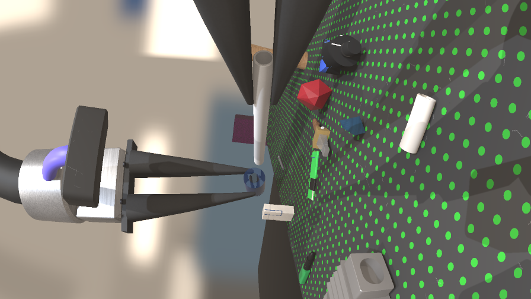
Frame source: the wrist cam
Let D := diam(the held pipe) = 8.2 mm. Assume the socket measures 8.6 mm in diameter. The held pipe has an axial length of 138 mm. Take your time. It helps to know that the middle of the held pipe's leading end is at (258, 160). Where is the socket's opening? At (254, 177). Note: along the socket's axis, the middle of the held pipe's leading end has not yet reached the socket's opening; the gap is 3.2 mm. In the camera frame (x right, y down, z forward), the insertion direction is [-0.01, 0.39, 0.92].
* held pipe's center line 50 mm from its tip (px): (259, 139)
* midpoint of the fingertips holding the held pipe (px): (262, 100)
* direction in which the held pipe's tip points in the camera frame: [-0.04, 0.32, 0.95]
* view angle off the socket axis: 17°
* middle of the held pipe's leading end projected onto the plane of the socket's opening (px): (258, 161)

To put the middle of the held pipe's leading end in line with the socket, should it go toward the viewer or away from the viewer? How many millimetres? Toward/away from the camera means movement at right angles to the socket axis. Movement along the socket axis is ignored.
toward, 14.1 mm

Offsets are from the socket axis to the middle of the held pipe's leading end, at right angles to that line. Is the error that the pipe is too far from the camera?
Yes

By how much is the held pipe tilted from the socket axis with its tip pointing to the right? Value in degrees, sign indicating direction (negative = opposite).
-1

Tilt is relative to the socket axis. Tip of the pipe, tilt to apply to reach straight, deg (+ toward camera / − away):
4°

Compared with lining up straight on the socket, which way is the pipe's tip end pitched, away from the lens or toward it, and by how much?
Away from the lens, 4°
